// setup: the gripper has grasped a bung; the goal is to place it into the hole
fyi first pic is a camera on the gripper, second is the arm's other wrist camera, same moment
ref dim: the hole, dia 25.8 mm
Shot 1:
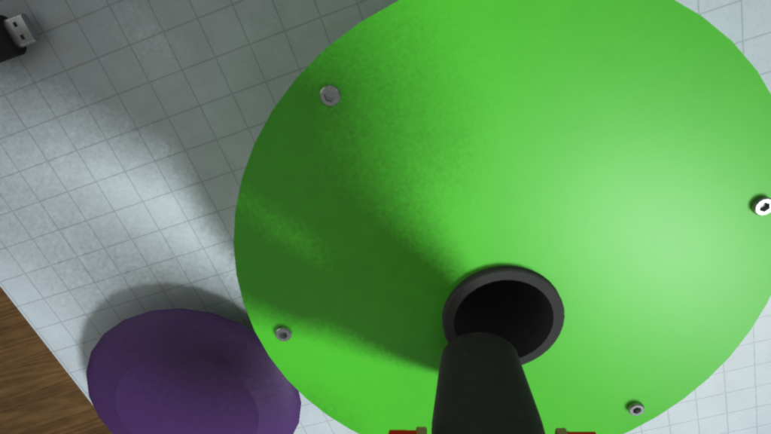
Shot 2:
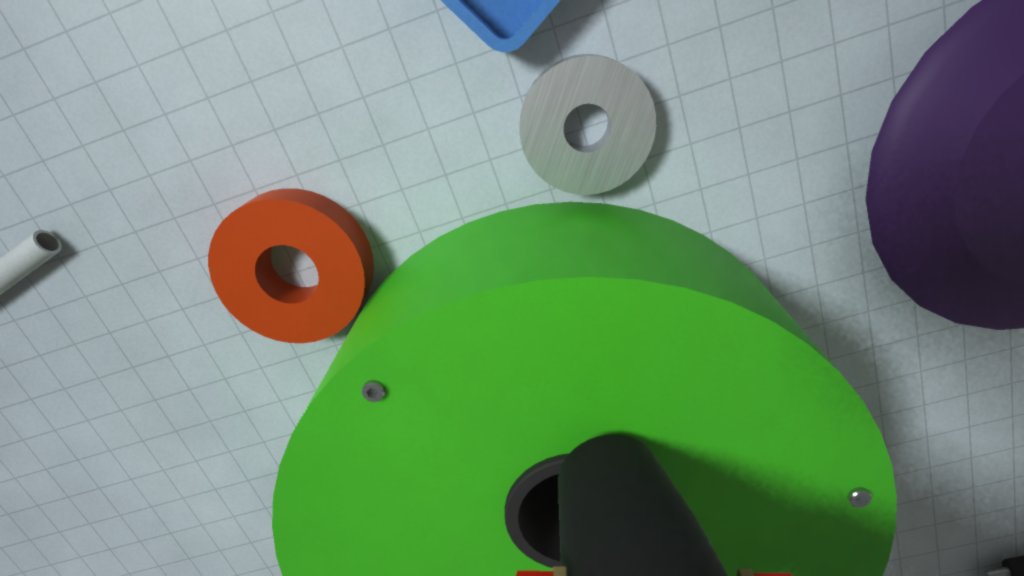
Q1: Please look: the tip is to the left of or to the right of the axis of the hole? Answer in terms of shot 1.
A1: Left
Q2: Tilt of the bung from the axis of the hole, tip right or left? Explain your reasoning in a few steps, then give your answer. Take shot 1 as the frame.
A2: Tip at (479, 361)
20 mm back along its center line: (486, 426)
If it were straight, that would be at (493, 422)
The difference has a component of 8.2 px left
At about 4.38 px/mm, that's 8.2 / 4.38 = 1.9 mm
Its tail end leans asin(1.9 / 20) = 5° that way, so its tip points right
Answer: Right
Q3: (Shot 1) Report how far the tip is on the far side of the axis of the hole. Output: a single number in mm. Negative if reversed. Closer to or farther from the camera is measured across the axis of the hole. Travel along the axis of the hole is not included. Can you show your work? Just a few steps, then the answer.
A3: Shot 1: tip at (479, 361), hole at (503, 322)
Shot 2: tip at (608, 478), hole at (578, 518)
Let g be the gap along the axis, d the offset away from shot 1's camera, and s the offset to the right in shot 1
s ≈ -8.9 mm
In shot 1 it looks 8.0 mm out along the axis: 0.62 g + 0.78 d + 0.04 s = 8.0
In shot 2 it looks -7.2 mm out along the axis: 0.7 g - 0.7 d + 0.13 s = -7.2
Solving: g = 1.2 mm, d = 9.8 mm
Answer: 9.8
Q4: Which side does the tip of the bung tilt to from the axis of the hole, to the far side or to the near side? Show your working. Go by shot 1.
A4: If it were straight, the bung would be seen about 42° from end-on
It's seen about 45° from end-on
Its tail end leans 45 - 42 = 3° to the far side, so its tip points to the near side
Answer: Near side
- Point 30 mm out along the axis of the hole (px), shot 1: (534, 414)
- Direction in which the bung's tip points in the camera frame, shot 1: [0.10, -0.46, 0.88]
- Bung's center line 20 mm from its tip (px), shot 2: (632, 551)
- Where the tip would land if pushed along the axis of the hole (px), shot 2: (608, 474)
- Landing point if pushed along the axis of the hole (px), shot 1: (478, 358)
